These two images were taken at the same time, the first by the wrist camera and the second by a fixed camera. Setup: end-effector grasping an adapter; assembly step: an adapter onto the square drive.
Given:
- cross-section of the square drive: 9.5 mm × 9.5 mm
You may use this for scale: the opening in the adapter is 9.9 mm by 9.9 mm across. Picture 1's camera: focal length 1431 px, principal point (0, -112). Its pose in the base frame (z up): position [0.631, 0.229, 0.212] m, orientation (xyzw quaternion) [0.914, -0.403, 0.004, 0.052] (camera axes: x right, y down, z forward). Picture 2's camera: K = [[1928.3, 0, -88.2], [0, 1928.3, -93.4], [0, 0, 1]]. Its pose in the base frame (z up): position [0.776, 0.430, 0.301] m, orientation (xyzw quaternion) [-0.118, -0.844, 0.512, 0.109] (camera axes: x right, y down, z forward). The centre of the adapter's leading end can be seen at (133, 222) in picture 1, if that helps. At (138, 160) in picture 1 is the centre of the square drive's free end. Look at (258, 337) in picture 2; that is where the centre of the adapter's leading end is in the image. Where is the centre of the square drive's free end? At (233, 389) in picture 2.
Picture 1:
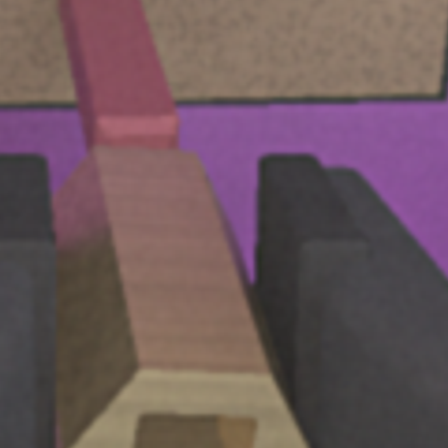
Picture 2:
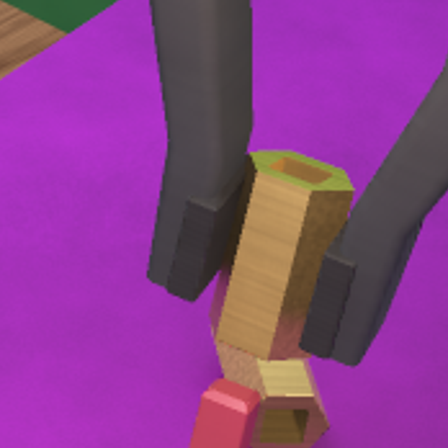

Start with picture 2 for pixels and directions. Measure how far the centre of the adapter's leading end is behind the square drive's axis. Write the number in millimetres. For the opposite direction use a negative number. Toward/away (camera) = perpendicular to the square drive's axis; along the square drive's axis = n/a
0

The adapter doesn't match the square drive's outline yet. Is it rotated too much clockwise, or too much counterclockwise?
It's rotated too much clockwise.

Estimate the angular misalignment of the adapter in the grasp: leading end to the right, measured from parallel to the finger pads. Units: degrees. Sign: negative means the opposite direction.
3
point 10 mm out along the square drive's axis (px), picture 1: (151, 211)
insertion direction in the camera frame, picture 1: [-0.05, -0.36, 0.93]
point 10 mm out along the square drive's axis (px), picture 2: (245, 342)
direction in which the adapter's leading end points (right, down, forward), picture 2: [-0.19, 0.96, 0.22]
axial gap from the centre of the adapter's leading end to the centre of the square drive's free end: 12 mm
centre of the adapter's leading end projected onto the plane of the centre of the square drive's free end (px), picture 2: (244, 393)
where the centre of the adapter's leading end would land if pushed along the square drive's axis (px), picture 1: (119, 161)
